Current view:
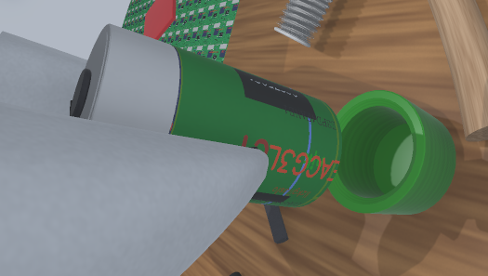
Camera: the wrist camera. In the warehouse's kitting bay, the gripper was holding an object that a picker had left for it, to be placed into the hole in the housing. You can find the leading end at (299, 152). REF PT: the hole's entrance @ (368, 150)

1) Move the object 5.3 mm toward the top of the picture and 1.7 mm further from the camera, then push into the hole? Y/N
No. Tilt the object's back end 3 degrees nearer to the camera, pivoting on its leading end. Then make that move, and guide it straight in.
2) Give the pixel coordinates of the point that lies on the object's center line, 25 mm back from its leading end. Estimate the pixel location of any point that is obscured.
(209, 129)
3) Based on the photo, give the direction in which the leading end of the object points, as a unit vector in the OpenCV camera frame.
[0.88, 0.28, 0.37]
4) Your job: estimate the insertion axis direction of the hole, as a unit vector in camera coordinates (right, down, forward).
[0.86, 0.29, 0.42]
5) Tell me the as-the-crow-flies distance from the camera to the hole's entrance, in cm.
11.0 cm
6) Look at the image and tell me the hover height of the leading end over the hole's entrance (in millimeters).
31.7
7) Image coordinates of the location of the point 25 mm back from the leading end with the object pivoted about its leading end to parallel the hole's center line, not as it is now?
(212, 129)
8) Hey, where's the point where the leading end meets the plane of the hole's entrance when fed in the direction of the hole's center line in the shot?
(368, 168)
